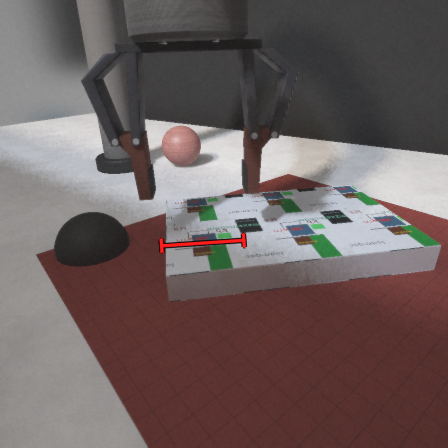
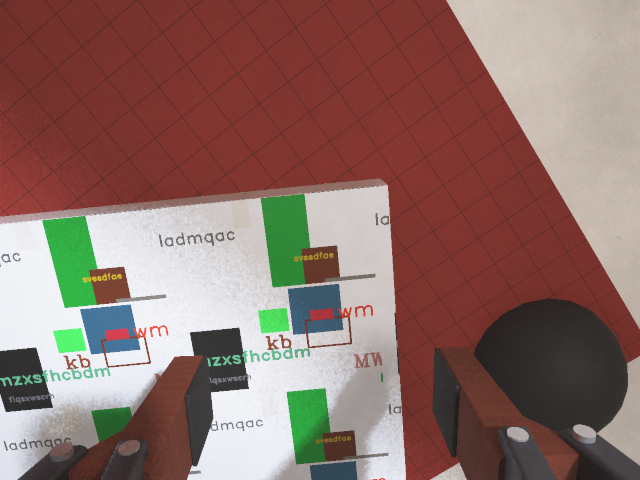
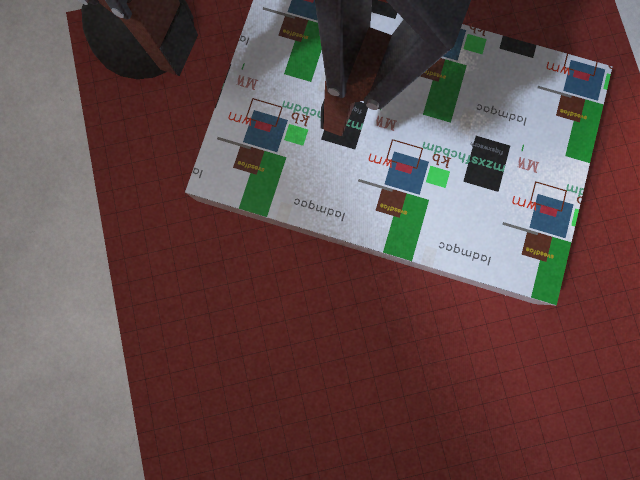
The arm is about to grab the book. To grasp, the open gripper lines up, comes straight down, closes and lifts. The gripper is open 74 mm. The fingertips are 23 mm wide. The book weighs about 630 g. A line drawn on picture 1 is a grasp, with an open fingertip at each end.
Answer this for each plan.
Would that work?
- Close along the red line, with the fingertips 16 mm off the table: No.
